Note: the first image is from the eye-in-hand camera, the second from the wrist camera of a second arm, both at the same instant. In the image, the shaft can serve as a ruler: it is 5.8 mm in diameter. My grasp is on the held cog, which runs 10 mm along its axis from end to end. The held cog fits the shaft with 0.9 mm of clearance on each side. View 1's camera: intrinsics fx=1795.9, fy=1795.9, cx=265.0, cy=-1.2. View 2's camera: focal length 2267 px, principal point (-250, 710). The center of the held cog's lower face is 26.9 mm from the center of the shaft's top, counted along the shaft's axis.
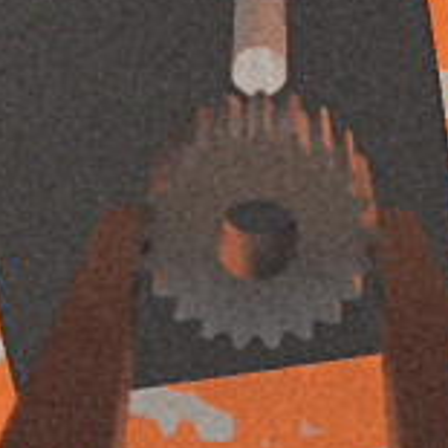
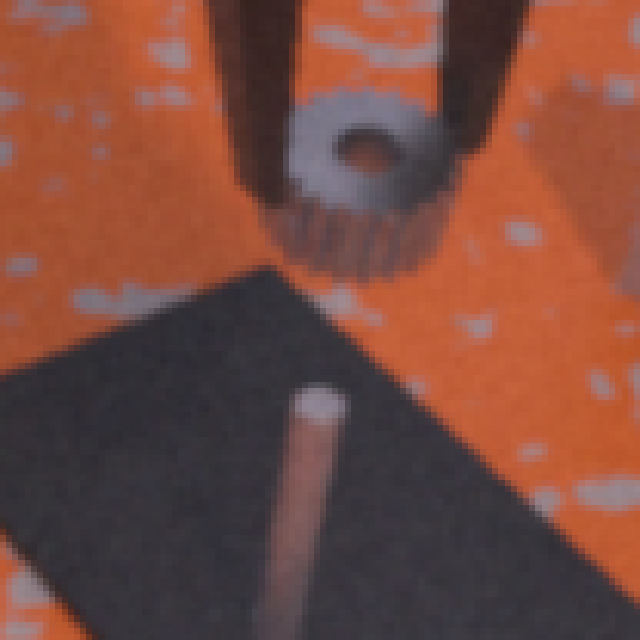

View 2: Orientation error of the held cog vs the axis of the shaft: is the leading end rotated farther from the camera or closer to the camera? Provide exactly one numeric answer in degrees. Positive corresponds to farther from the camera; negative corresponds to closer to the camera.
4
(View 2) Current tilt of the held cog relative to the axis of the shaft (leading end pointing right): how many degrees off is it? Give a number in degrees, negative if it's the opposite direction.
-3
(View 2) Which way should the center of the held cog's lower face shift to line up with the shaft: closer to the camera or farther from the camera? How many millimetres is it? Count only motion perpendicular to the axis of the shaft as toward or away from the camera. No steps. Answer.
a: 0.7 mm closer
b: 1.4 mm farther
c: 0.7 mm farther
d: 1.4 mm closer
a
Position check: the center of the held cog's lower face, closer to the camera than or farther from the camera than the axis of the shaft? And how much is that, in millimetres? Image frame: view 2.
Farther, 0.7 mm
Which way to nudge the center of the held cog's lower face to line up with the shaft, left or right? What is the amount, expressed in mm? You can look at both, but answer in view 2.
Right, 0.5 mm
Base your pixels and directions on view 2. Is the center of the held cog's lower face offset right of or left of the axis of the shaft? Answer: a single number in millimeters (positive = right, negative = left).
-0.5
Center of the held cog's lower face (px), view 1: (258, 196)
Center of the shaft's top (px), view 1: (259, 73)
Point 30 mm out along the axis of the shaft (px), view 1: (258, 203)
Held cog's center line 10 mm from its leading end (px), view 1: (258, 238)
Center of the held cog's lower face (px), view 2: (349, 220)
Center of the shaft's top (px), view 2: (319, 401)
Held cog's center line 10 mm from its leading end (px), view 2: (368, 152)
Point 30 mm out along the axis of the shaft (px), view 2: (357, 202)
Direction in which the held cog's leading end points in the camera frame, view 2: [0.02, 0.56, 0.83]
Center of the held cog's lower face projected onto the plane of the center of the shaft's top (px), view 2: (316, 397)
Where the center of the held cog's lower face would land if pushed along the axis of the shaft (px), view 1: (259, 81)
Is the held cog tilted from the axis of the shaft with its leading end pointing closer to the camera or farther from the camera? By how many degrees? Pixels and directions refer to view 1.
Farther, 5°
